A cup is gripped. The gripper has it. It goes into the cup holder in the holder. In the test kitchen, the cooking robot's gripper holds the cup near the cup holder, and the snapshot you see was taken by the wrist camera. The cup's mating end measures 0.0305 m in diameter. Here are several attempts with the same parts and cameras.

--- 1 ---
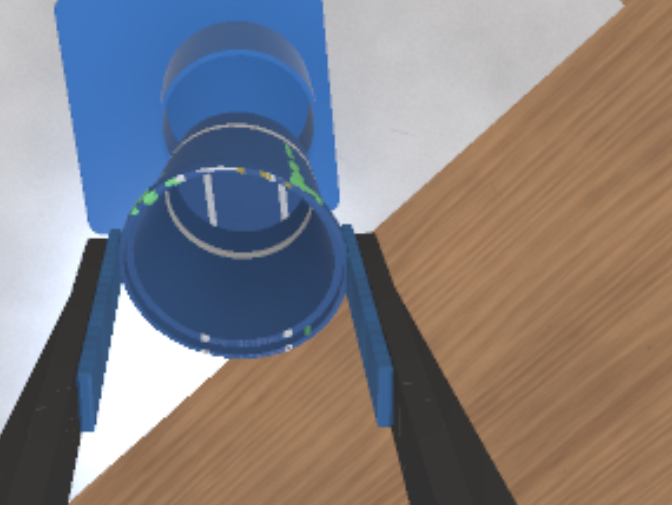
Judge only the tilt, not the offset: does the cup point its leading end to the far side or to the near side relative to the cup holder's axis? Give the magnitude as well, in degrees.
5 degrees to the near side
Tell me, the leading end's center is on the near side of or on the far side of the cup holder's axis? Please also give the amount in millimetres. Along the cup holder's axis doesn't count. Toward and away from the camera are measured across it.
5.3 mm to the far side
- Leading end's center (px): (240,173)
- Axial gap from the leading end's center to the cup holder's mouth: 12.0 mm

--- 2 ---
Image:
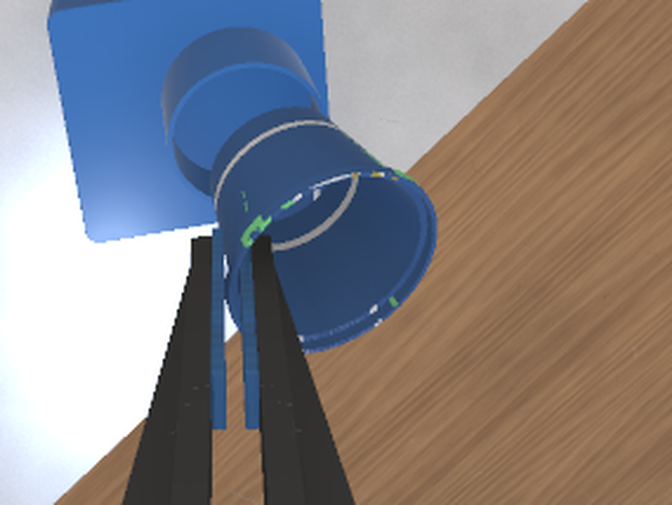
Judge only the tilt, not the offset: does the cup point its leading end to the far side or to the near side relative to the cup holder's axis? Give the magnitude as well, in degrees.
10 degrees to the near side
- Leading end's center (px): (276,166)
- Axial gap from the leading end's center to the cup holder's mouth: 12.6 mm

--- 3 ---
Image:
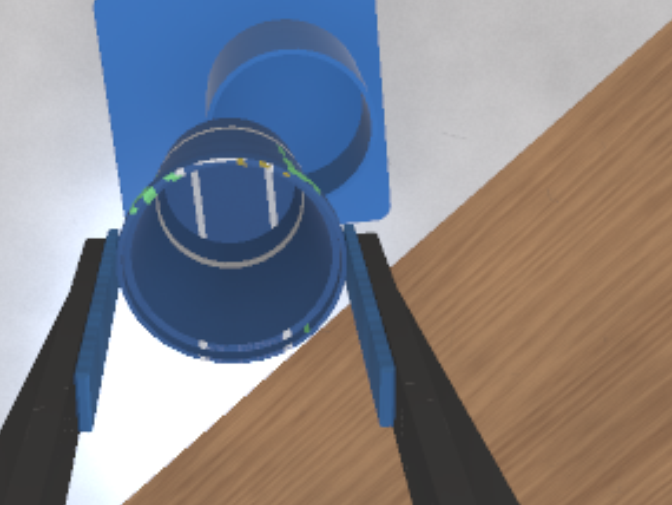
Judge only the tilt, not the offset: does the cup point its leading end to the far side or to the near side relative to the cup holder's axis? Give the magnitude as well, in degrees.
0 degrees
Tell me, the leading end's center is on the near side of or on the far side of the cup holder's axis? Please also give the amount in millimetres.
9.6 mm to the far side
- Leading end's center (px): (229,182)
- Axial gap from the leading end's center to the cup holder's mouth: 2.6 mm

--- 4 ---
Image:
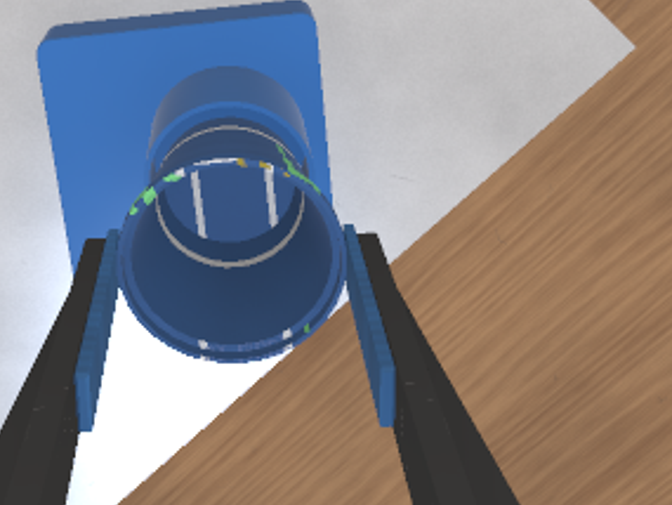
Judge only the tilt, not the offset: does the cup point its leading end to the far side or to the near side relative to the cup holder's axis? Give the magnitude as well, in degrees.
0 degrees
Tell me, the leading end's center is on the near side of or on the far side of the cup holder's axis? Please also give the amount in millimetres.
0.1 mm to the near side
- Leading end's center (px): (229,181)
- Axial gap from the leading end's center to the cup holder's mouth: 0.2 mm

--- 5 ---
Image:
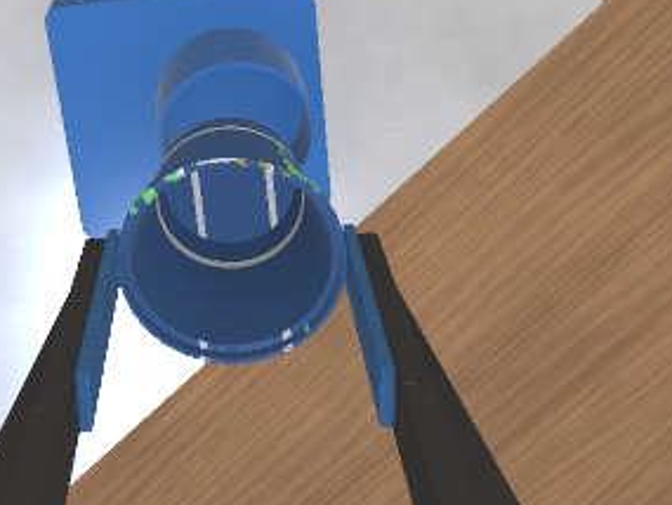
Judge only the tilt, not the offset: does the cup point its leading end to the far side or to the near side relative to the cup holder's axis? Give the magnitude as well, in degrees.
4 degrees to the far side
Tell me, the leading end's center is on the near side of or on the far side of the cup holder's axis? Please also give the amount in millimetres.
3.7 mm to the far side
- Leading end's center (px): (229,181)
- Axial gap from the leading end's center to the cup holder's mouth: 12.1 mm

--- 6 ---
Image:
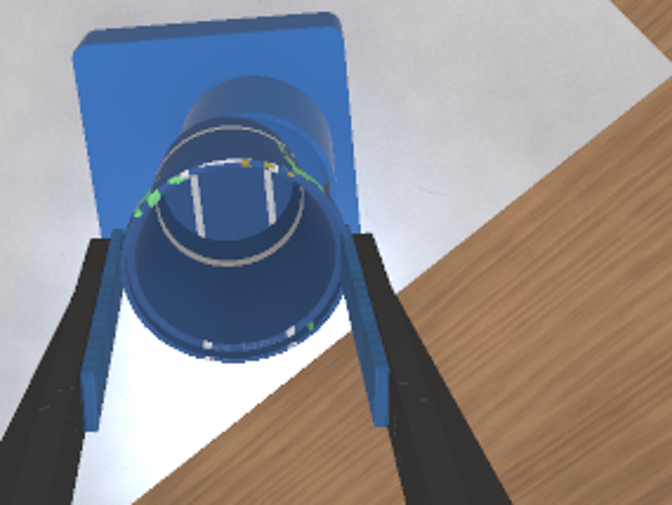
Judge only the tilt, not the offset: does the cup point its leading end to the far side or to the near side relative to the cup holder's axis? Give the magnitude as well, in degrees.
1 degree to the far side
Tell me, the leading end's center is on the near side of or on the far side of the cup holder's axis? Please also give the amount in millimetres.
4.0 mm to the near side
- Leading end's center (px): (228,180)
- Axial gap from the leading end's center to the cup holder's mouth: 4.2 mm

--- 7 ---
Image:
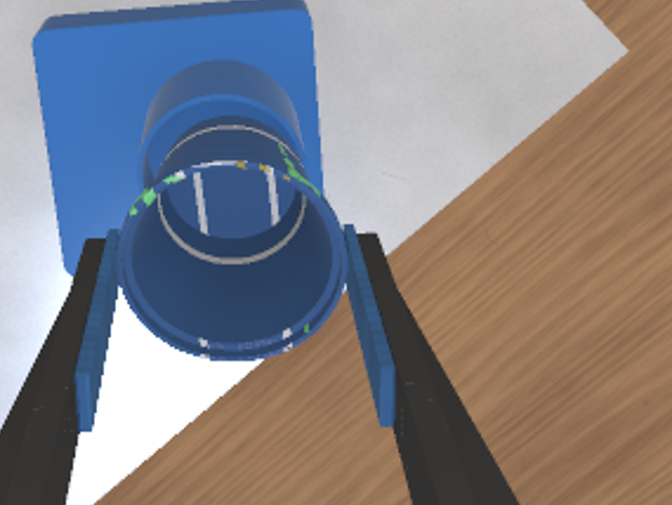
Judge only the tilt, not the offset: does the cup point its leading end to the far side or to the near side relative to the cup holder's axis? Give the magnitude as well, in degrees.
2 degrees to the near side
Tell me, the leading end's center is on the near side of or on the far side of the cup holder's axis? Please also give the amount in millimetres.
0.6 mm to the far side
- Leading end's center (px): (231,179)
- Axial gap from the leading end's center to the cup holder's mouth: 1.0 mm

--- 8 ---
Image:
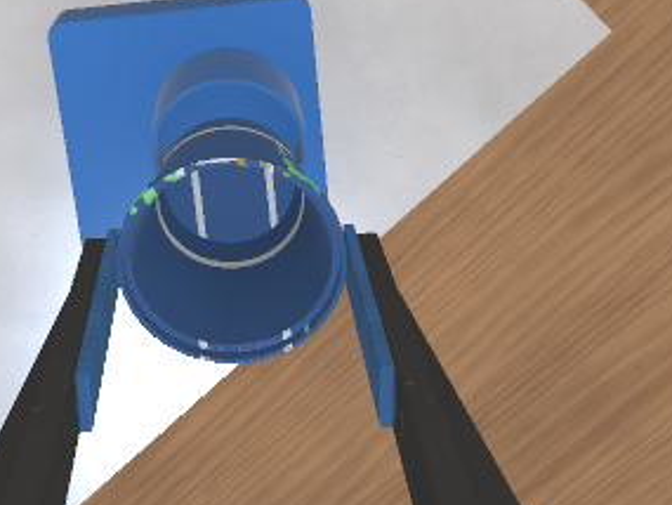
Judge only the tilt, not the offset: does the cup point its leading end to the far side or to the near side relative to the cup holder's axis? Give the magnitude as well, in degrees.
0 degrees
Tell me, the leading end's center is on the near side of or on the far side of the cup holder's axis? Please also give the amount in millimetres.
0.0 mm
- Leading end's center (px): (229,181)
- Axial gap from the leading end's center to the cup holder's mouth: 12.6 mm
